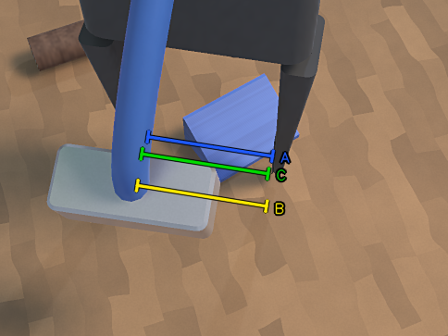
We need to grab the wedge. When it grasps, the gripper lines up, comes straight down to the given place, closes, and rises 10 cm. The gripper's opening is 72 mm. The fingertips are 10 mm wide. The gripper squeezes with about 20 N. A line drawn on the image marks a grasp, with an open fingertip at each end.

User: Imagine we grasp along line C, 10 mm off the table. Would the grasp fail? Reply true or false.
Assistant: true
